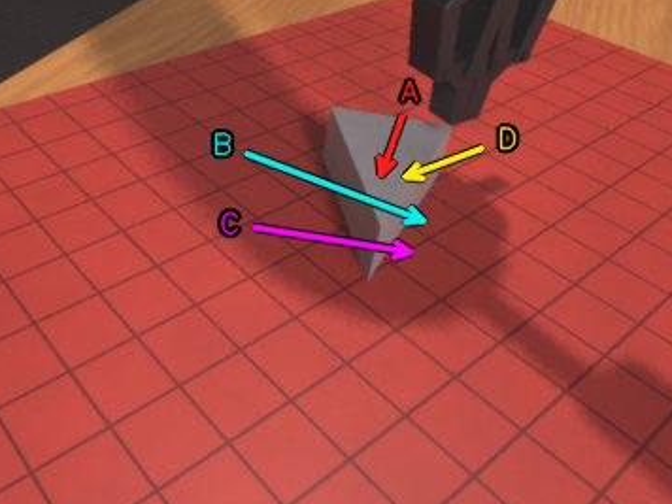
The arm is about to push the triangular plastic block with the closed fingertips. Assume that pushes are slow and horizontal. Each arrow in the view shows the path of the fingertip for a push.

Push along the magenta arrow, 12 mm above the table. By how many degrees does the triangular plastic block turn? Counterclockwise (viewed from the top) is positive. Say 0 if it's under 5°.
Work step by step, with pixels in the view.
The push goes from (255, 227) to (410, 252).
In the view, it goes mostly right.
The center of mass is at (381, 173).
The push's line passes below the center of mass.
Pushing right, below the center of mass, turns it counterclockwise.
Answer: 36
